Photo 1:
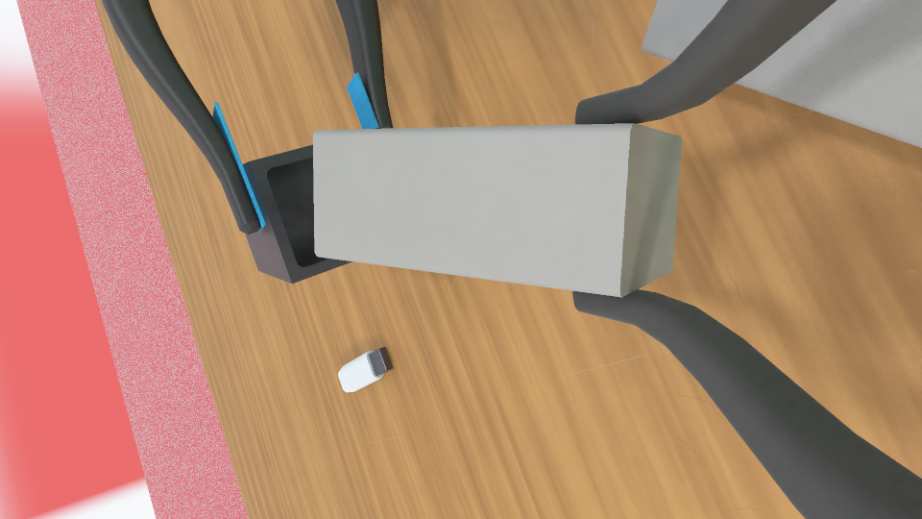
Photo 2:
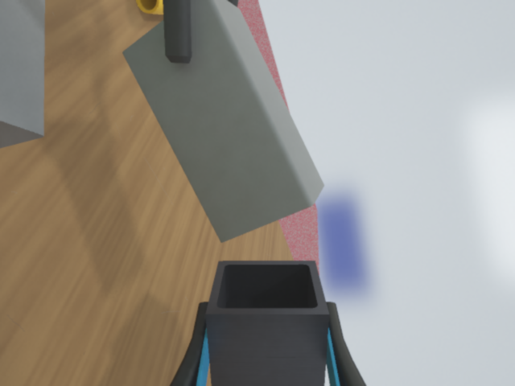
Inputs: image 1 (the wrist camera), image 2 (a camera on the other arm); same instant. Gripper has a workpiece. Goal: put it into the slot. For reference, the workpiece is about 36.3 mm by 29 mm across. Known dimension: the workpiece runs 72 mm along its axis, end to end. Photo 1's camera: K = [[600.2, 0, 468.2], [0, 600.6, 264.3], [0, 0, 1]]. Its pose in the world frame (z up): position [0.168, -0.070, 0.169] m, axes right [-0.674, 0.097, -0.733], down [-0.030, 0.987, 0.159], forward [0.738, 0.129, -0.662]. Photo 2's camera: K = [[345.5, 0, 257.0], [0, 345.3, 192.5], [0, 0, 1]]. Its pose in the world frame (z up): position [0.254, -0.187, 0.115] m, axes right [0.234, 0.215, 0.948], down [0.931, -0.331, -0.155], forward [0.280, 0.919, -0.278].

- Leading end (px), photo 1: (367, 193)
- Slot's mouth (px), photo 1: (342, 201)
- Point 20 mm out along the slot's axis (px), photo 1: (364, 199)
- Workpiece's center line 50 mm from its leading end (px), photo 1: (549, 202)
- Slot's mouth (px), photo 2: (266, 284)
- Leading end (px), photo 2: (274, 212)
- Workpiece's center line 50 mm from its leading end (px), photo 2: (212, 88)
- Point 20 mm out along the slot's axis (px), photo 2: (266, 239)
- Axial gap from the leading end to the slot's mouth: 32.2 mm
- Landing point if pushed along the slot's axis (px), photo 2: (274, 287)
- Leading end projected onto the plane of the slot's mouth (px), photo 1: (329, 197)

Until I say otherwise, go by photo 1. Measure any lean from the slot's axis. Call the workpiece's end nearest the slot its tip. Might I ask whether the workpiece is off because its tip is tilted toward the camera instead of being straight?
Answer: Yes

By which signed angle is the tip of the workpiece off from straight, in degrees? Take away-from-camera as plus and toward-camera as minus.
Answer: -28°

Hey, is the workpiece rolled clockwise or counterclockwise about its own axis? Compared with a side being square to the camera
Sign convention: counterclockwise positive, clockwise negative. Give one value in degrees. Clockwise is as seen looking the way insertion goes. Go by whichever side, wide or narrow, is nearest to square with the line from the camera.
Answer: 3

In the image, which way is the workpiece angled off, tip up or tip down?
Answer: Tip up

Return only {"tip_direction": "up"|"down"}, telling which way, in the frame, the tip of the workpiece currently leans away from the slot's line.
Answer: {"tip_direction": "up"}

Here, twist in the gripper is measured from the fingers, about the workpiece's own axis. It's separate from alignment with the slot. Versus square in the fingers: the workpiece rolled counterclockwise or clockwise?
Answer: Counterclockwise

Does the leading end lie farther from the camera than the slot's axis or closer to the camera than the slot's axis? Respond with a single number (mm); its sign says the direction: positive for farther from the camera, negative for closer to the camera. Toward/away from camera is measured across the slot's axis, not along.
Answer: -3.5

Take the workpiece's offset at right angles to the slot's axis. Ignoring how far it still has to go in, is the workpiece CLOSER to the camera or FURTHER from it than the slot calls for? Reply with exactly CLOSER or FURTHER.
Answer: CLOSER

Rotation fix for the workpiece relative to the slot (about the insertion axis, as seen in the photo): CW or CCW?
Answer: CCW

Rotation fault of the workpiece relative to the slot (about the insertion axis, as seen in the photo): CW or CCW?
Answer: CW
